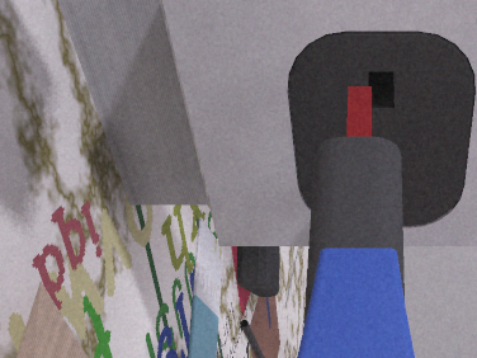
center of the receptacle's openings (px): x=381, y=142
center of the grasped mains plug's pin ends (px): x=362, y=143
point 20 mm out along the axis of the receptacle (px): x=381, y=203
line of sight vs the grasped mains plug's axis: 47°
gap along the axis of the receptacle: 5.1 mm
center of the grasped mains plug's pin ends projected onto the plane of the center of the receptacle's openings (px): x=362, y=129

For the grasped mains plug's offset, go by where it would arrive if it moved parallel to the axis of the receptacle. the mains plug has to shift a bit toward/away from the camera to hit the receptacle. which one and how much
away, 2.8 mm

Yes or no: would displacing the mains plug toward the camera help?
No

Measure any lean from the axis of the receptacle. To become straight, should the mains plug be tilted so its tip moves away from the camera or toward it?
It should be tilted so its tip moves away from the camera.
